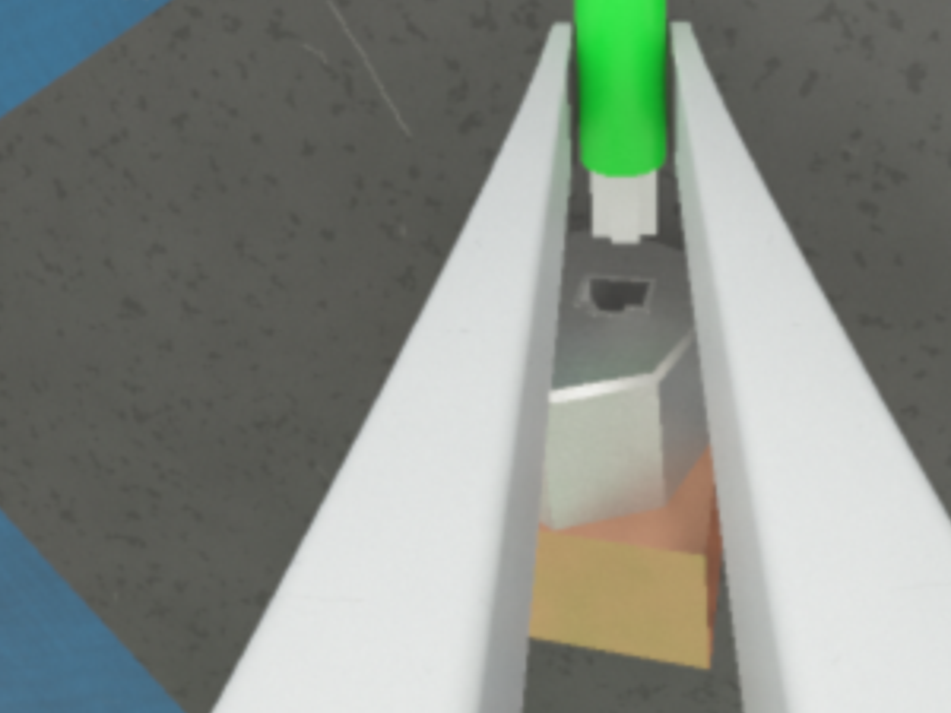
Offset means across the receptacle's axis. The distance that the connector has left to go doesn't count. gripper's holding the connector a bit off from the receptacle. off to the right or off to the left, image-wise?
to the right
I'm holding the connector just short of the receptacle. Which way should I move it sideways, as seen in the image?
Left.
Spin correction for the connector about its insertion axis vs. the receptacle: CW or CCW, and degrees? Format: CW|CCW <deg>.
CW 13
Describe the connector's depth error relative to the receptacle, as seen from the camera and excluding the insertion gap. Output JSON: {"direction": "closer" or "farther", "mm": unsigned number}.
{"direction": "farther", "mm": 3.8}
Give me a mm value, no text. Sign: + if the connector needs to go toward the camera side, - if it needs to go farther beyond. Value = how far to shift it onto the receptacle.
3.8
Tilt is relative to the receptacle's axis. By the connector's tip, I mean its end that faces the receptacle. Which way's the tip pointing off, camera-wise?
Away from the camera.
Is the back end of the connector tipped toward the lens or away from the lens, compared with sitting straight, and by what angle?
Toward the lens, 3°
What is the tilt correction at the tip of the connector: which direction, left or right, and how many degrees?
Right, 2°
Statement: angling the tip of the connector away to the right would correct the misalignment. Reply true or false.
true
